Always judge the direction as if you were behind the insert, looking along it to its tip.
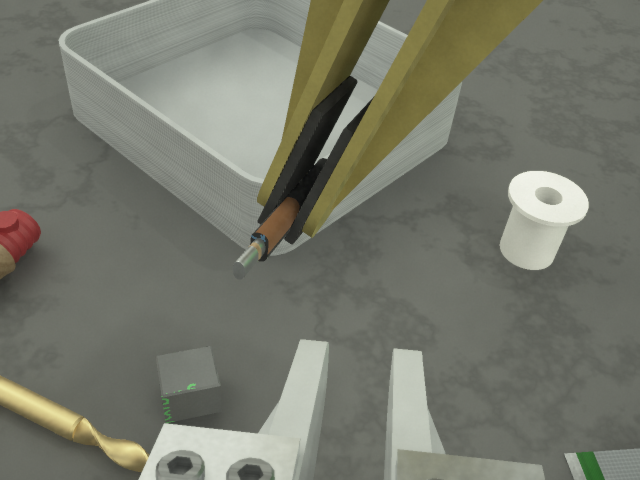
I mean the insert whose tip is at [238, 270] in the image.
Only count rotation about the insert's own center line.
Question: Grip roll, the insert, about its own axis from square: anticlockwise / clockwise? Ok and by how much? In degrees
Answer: Clockwise, 17°
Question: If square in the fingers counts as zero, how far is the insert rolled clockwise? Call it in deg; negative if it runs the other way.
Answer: 17
